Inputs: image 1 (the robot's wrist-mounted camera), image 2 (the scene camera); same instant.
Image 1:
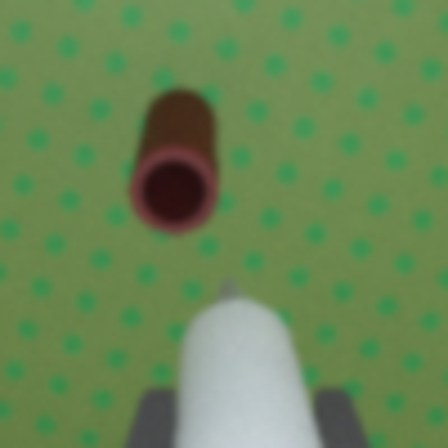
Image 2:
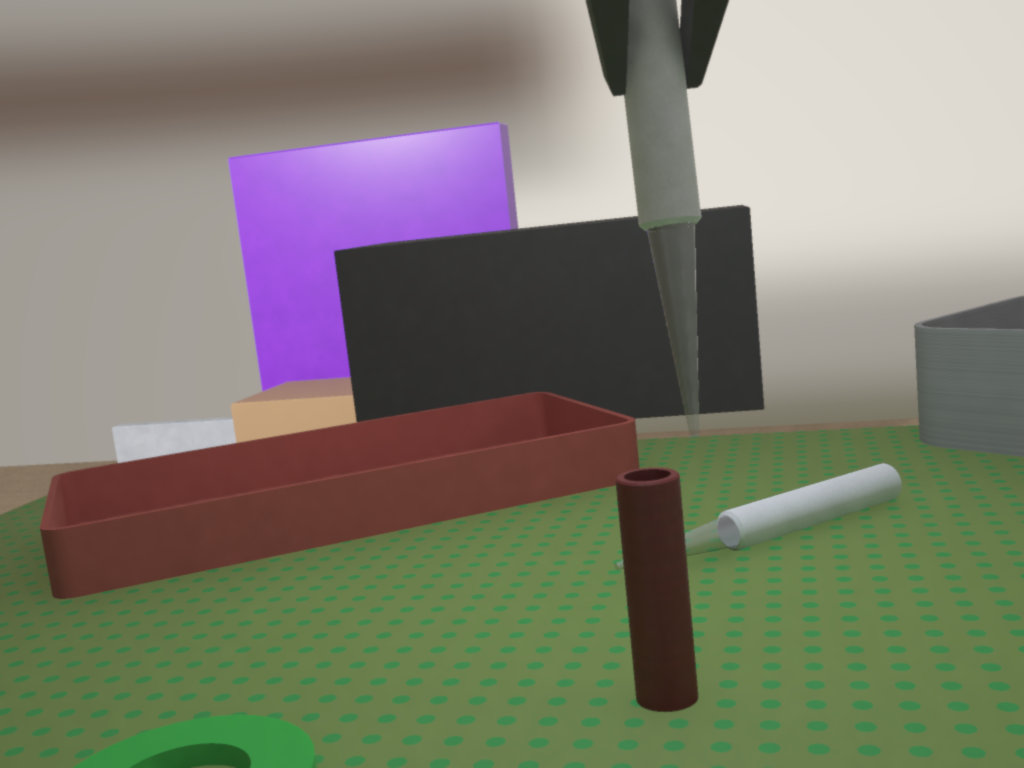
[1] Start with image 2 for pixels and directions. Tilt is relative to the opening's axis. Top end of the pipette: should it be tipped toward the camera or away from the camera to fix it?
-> toward
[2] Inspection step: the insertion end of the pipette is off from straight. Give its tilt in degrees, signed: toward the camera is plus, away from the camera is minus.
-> 7.9°
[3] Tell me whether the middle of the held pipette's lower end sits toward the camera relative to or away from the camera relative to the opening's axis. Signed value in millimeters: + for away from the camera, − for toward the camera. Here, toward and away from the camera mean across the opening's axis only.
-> -8
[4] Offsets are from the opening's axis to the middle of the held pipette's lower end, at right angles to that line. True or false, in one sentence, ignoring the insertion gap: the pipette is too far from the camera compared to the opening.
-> False, it is not too far from the camera.
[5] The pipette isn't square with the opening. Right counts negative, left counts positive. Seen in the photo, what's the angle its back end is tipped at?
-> 1.7°
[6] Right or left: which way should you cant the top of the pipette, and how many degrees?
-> Right, 1.7 degrees
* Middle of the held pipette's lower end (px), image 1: (229, 283)
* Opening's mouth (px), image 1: (174, 191)
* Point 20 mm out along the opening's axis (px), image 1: (170, 233)
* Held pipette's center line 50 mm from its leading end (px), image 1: (239, 381)
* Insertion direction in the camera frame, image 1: [0.00, -0.30, 0.95]
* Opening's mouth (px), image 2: (647, 475)
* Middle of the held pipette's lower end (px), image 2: (694, 435)
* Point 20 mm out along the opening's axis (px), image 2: (638, 374)
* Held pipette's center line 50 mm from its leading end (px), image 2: (663, 165)
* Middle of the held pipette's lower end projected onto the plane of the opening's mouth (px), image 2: (698, 482)
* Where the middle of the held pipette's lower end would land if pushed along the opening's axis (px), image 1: (228, 263)
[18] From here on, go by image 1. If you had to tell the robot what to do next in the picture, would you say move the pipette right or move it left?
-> I'd say move it left.
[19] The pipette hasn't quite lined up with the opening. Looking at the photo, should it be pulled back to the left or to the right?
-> It should be pulled back to the left.
